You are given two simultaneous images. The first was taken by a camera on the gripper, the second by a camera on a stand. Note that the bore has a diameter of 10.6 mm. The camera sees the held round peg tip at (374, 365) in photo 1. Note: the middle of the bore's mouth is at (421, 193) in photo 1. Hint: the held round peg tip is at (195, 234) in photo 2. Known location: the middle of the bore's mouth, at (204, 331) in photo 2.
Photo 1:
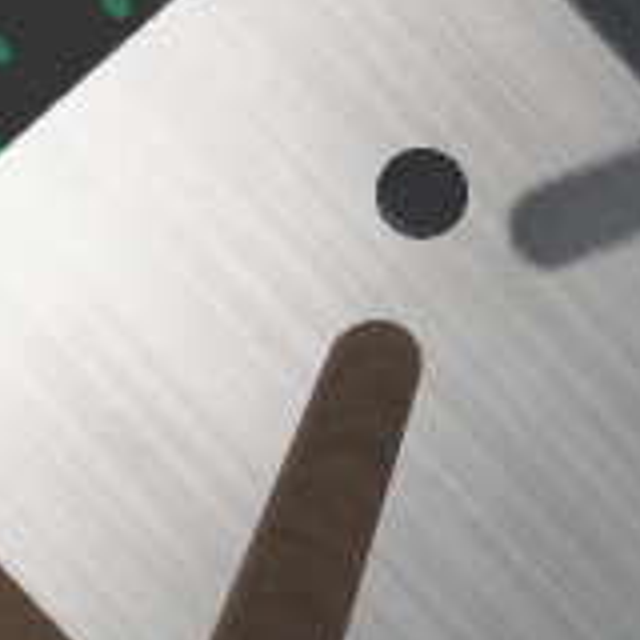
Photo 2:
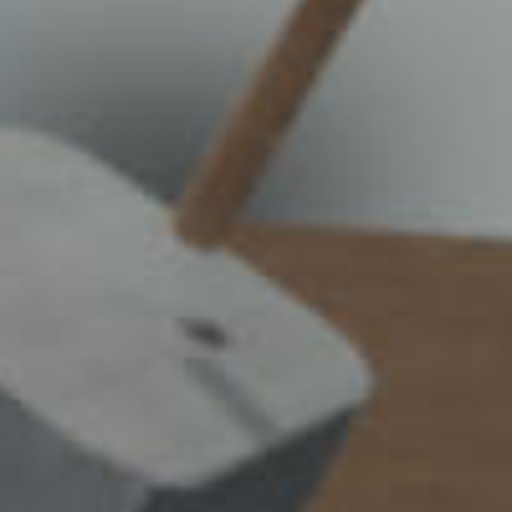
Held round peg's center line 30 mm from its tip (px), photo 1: (310, 548)
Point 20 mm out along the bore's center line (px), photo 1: (366, 270)
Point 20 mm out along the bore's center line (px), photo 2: (253, 239)
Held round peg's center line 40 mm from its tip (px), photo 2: (300, 53)
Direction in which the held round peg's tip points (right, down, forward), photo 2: [-0.42, 0.68, 0.60]
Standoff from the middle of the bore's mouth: 18.0 mm
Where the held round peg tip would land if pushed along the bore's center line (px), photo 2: (152, 318)
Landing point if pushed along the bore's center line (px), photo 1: (423, 287)
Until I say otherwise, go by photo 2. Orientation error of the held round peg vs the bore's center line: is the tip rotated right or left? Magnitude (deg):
Left, 2°
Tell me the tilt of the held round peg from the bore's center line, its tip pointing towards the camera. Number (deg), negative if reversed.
-7
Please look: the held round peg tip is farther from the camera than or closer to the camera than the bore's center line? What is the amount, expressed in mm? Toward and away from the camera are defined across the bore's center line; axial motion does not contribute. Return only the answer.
Closer, 5.3 mm
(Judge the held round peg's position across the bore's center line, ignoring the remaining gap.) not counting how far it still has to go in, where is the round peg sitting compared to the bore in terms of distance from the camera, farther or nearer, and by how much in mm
nearer, 5.3 mm
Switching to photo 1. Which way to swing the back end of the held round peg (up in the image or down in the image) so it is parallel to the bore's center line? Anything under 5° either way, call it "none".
none
